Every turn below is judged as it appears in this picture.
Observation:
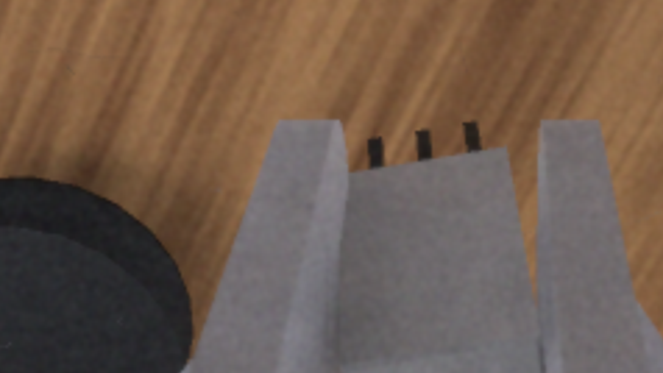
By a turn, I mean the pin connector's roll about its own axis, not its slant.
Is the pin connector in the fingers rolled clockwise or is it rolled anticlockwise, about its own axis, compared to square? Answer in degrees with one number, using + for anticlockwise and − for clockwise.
9
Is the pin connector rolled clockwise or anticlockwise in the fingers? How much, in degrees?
Anticlockwise, 9°
